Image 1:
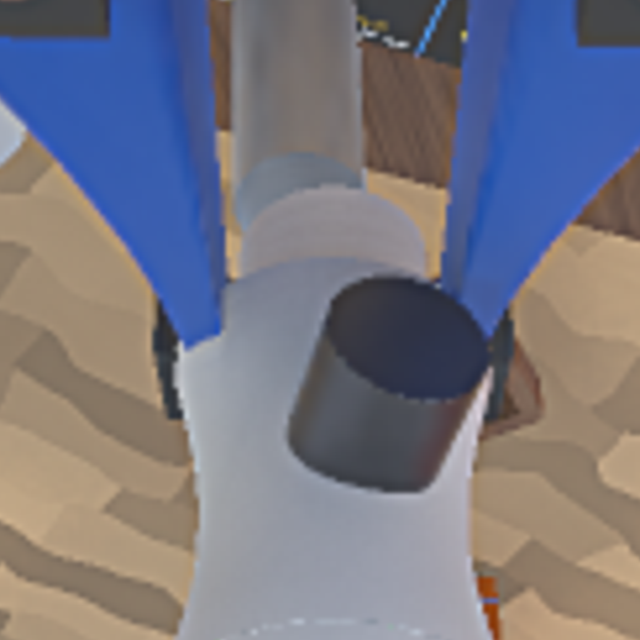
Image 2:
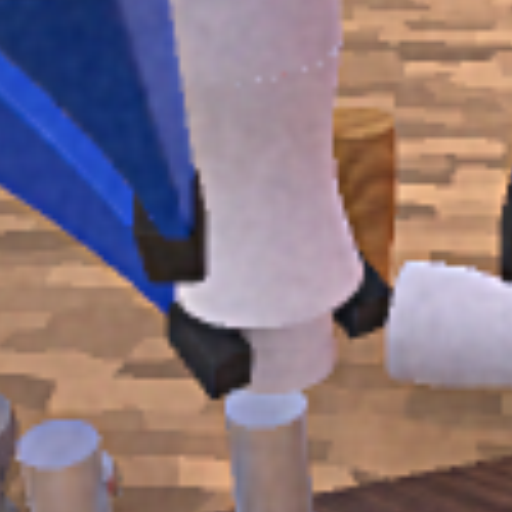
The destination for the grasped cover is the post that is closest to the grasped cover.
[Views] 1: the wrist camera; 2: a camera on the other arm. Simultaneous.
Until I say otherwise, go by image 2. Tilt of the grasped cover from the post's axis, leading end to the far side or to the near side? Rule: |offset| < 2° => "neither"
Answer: neither
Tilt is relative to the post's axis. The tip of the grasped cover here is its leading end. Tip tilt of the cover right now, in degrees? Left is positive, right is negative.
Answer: -2°
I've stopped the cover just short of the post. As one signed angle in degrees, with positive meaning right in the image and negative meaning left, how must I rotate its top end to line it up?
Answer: 2°
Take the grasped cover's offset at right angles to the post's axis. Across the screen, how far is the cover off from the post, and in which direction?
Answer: 3.0 mm to the right
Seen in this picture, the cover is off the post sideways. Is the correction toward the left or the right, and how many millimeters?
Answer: Toward the left, 3.0 mm
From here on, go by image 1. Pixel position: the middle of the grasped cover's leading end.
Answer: (333, 259)
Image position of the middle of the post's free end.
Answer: (300, 205)
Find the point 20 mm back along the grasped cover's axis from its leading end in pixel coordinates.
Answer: (333, 402)
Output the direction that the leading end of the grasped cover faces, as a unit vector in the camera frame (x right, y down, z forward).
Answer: [-0.02, -0.82, 0.57]
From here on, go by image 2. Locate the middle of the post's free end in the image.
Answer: (265, 403)
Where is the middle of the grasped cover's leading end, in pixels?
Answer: (279, 363)
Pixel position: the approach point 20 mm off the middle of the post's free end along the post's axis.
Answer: (256, 304)
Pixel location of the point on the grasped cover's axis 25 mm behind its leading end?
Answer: (263, 233)
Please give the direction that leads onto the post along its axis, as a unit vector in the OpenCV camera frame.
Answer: [0.02, 0.78, 0.63]
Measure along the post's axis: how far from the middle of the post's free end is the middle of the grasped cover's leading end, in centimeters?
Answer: 0.73 cm
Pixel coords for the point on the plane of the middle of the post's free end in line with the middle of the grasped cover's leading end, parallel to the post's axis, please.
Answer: (282, 399)
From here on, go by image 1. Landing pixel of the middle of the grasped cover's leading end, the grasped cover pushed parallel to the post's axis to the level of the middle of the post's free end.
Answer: (330, 209)
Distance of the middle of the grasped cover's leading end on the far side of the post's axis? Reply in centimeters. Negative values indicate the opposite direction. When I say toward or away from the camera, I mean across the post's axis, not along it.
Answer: 0.07
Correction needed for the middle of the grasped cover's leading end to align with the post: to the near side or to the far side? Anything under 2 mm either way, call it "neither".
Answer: neither
